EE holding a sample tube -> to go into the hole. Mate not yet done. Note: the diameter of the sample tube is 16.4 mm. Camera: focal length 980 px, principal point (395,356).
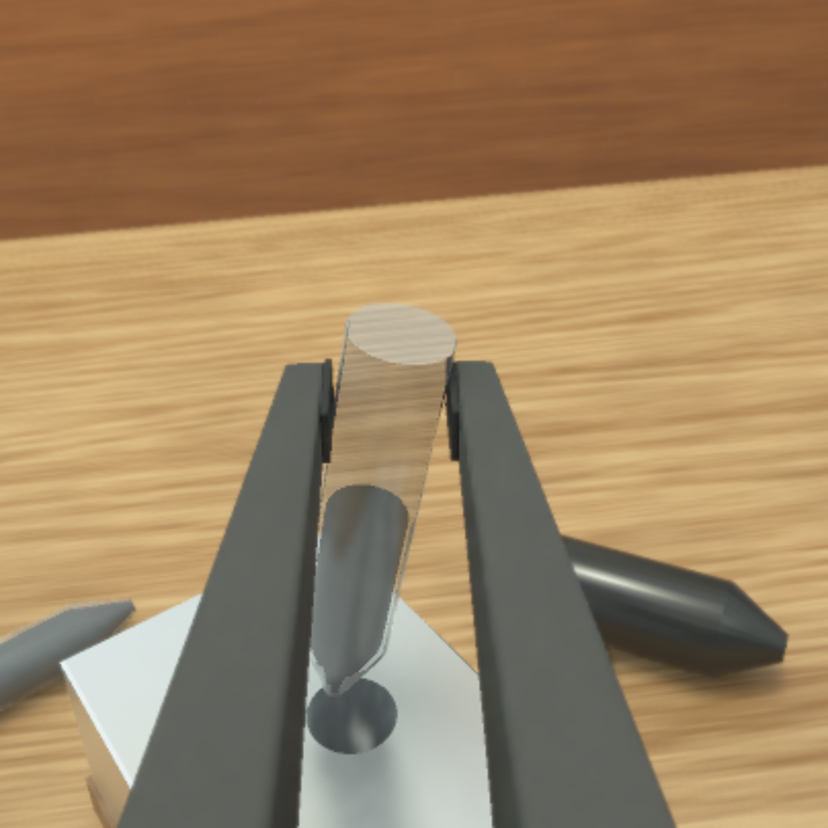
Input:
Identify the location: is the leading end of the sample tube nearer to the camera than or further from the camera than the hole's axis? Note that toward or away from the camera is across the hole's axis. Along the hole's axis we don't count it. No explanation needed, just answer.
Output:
further
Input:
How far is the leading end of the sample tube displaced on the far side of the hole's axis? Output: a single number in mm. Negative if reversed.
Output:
4.4
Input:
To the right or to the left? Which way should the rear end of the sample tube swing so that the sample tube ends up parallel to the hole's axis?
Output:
left
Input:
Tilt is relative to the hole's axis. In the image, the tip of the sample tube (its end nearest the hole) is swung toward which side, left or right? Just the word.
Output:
left
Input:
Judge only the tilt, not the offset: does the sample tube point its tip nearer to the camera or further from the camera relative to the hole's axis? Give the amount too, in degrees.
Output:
2° further
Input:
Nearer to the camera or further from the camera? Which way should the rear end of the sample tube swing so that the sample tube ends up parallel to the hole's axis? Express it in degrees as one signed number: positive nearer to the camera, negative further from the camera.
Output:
-2
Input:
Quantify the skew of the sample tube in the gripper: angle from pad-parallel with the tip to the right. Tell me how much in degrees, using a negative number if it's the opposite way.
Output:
-9
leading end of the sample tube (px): (334,687)
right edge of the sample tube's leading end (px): (345,687)
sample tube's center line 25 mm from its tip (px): (351,597)
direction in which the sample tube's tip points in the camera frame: [-0.15, 0.82, 0.55]
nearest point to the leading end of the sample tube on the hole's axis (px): (351,705)
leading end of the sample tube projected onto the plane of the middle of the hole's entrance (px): (334,696)
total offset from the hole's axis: 5.3 mm
